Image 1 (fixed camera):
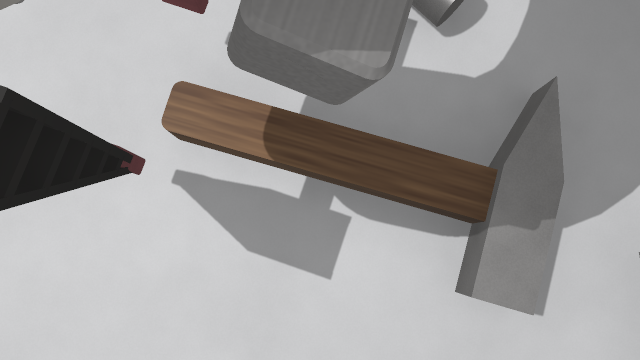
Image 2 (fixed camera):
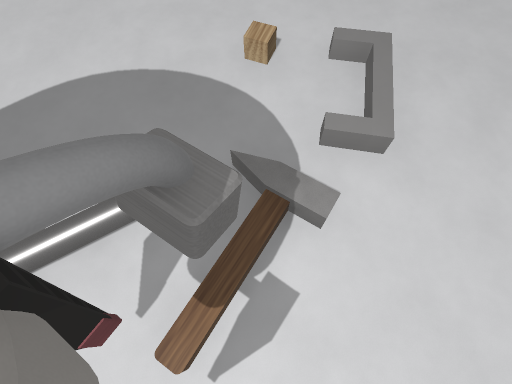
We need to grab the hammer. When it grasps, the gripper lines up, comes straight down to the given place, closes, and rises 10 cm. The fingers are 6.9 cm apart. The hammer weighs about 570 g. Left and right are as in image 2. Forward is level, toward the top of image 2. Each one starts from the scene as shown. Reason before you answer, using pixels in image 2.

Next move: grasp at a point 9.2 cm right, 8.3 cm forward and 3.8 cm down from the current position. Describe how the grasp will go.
Open fingertips: (249, 232) and (314, 276)
Their height above the table: 0.3 cm
Way in: a finger hits the hammer at (242, 234).
Answer: A finger hits the hammer on the way in.

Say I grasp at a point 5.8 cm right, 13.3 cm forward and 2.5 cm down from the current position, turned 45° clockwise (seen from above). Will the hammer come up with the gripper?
Open fingertips: (238, 165) and (249, 232)
Their height above the table: 1.6 cm
Way in: a finger hits the hammer at (238, 159).
Answer: No.
